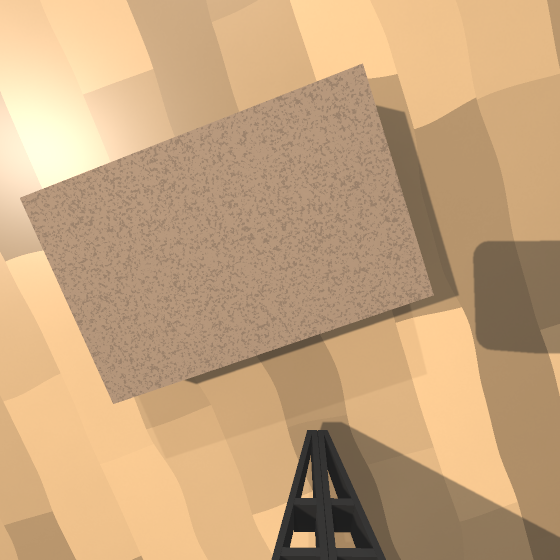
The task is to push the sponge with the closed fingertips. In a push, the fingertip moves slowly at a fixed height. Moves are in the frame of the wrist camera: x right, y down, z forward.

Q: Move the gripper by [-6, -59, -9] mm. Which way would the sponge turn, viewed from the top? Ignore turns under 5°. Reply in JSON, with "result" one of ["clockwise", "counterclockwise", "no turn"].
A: {"result": "counterclockwise"}
